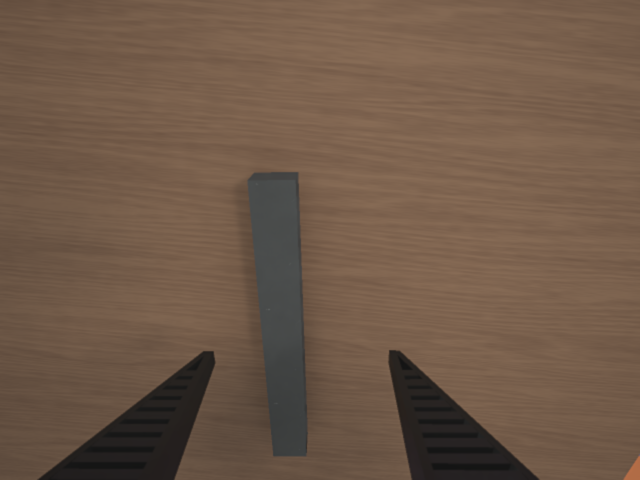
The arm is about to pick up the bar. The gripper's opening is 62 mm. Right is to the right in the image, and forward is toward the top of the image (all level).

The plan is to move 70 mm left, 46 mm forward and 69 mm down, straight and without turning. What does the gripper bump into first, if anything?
The bar
